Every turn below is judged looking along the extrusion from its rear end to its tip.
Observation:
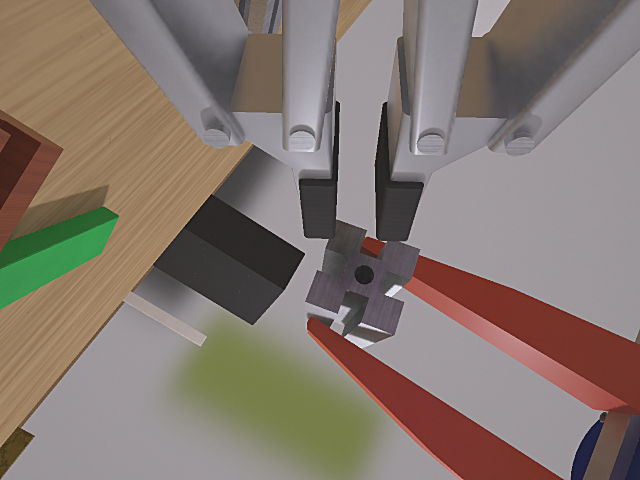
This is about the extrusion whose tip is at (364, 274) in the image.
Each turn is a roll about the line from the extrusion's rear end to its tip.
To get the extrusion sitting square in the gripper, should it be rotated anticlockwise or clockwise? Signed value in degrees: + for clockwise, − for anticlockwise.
-13
